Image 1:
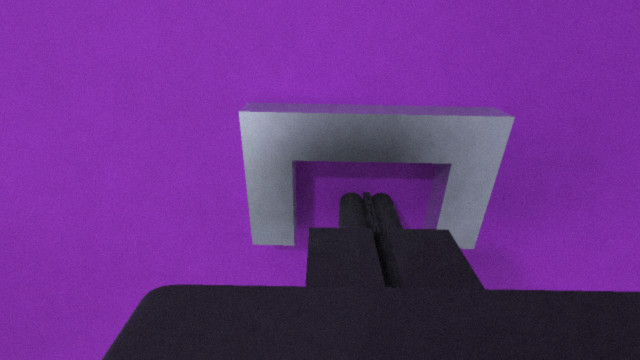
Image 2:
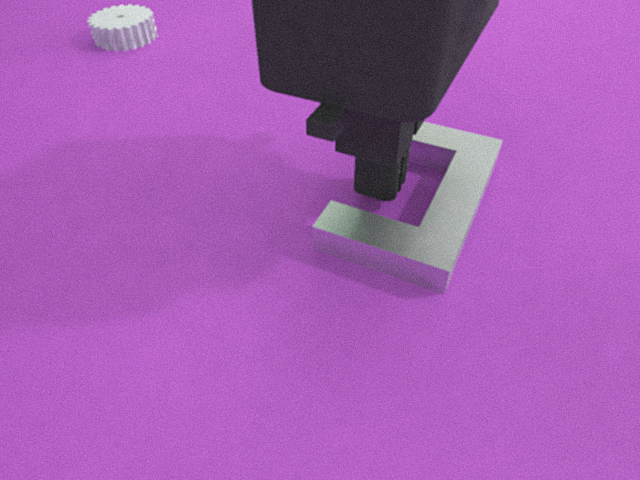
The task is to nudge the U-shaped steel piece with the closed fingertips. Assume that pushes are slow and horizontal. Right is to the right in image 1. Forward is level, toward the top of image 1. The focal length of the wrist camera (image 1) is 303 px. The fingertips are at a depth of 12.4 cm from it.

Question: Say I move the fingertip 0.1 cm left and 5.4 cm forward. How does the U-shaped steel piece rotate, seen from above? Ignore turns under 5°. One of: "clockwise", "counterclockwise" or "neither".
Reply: neither
